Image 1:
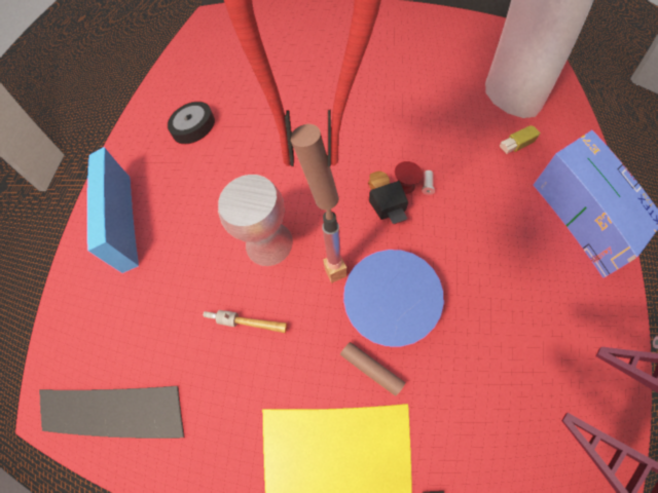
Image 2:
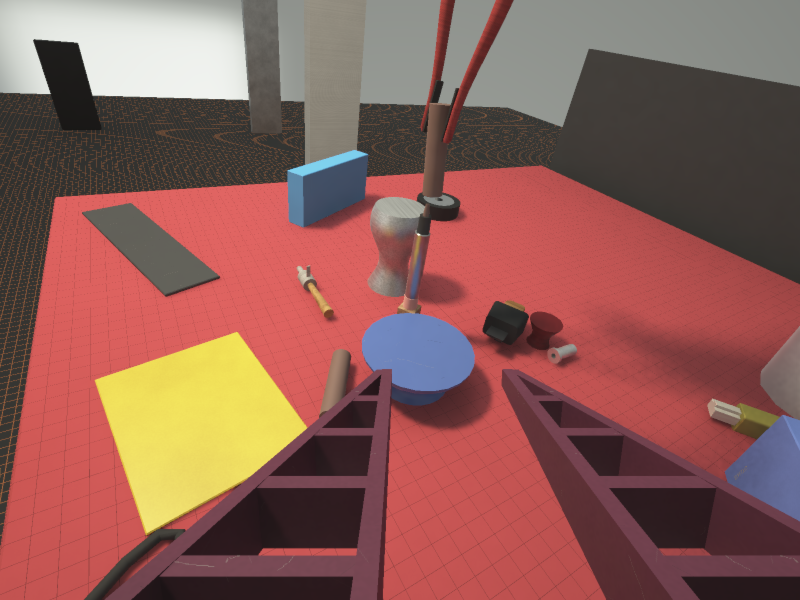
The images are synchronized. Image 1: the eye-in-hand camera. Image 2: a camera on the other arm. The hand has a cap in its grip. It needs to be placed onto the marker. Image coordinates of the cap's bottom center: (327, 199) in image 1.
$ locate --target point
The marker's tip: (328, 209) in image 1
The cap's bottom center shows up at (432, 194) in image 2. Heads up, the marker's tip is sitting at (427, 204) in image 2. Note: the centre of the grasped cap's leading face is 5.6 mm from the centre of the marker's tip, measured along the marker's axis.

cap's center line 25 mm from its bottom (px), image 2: (436, 152)
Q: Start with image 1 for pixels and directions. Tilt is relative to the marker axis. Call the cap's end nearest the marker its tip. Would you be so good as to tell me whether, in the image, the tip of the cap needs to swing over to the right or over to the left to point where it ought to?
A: It needs to swing 7° over to the left.
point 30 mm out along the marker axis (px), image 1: (325, 177)
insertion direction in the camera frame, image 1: [0.05, 0.40, 0.91]
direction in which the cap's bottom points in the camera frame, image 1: [0.17, 0.40, 0.90]
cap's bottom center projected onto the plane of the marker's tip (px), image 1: (328, 205)
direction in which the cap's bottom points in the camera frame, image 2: [-0.06, 0.86, 0.50]
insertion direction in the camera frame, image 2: [-0.13, 0.81, 0.57]
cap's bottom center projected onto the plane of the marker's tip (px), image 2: (430, 203)
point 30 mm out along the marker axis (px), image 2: (436, 155)
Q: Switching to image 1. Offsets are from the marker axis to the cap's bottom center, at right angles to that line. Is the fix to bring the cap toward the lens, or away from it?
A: Toward the lens, 2.8 mm.
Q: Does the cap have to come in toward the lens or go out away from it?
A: in
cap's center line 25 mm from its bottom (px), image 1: (318, 172)
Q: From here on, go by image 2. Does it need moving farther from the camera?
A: No.
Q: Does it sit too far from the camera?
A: Yes.
